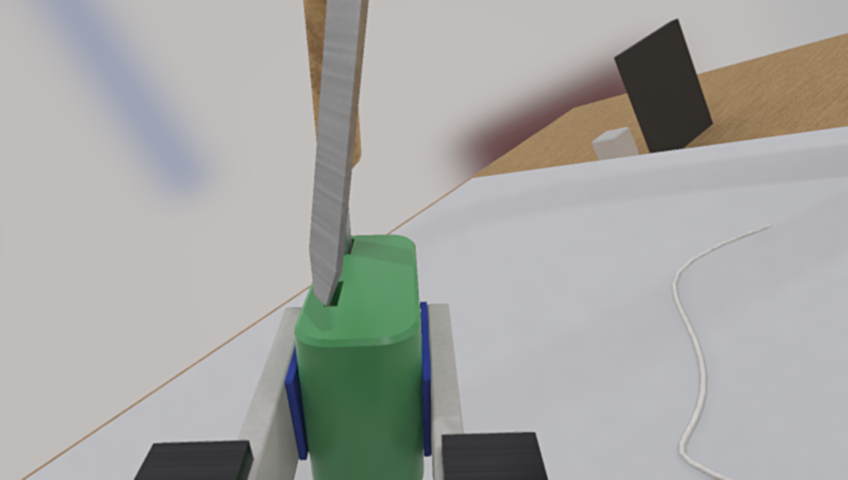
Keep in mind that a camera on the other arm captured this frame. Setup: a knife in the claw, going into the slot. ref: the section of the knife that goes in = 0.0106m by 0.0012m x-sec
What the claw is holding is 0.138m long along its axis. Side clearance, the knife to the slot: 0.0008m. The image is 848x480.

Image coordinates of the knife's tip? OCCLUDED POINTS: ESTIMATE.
(321, 299)
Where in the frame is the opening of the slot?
(334, 293)
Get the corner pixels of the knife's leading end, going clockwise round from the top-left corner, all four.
(314, 294), (317, 294), (329, 305), (325, 306)
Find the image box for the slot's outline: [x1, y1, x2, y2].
[323, 281, 343, 306]
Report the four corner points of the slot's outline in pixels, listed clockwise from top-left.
(331, 281), (343, 281), (337, 306), (323, 306)
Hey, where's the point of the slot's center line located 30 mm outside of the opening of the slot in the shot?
(321, 157)
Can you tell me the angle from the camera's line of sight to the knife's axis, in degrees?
63°
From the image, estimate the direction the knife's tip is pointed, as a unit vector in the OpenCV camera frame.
[-0.14, 0.93, 0.33]
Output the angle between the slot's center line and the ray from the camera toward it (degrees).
64°
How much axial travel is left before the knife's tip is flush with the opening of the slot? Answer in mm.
7 mm
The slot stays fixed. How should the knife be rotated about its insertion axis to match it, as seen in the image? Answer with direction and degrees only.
clockwise 35 degrees
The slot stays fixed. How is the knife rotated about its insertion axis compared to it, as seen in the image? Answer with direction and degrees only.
counterclockwise 35 degrees
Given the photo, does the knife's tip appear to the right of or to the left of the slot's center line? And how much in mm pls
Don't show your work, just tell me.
Left, 3 mm
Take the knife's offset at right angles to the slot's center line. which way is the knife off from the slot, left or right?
left
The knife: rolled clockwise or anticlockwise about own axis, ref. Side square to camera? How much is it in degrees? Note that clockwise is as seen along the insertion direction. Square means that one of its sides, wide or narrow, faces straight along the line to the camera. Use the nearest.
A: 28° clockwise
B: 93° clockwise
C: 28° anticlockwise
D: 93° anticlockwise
C
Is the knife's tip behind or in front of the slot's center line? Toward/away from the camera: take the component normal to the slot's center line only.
In front
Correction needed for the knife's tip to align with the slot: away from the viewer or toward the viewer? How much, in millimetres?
Away, 17 mm
